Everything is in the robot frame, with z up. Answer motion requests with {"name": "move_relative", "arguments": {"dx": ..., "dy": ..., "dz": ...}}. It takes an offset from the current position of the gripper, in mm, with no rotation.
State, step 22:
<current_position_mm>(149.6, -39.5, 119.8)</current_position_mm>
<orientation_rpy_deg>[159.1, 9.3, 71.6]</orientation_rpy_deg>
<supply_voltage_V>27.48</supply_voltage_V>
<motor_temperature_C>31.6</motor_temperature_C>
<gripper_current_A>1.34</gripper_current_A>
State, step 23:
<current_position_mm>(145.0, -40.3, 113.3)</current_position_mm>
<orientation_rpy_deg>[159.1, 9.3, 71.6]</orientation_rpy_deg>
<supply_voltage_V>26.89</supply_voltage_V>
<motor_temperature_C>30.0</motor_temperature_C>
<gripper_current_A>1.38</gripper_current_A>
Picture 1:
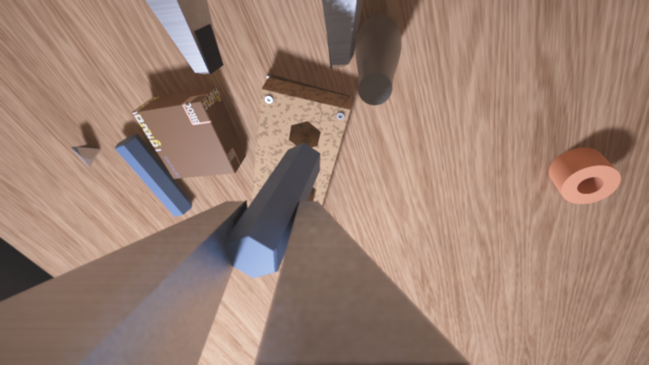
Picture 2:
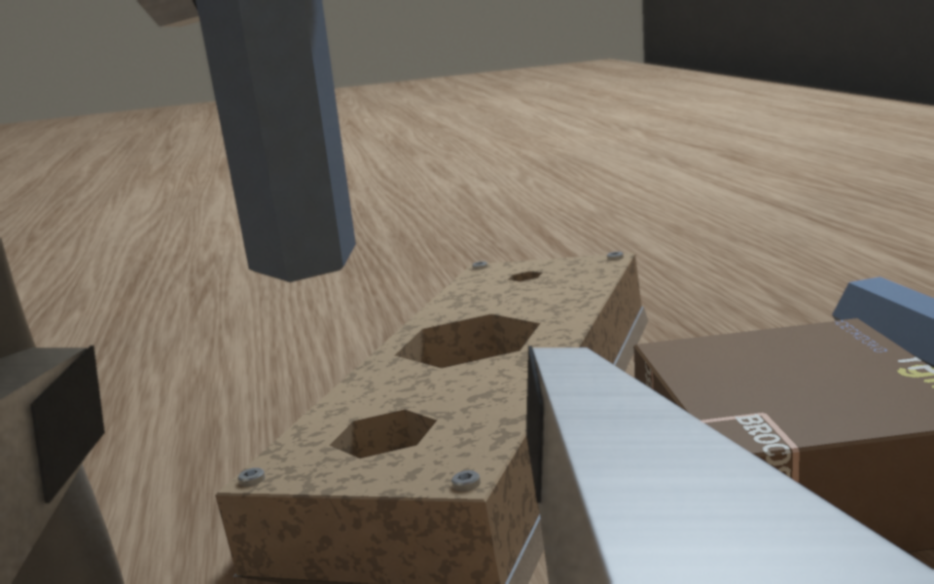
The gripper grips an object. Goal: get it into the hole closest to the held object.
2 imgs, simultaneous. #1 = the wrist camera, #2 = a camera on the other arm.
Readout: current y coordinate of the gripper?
-40.3 mm

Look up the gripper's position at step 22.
(149.6, -39.5, 119.8)
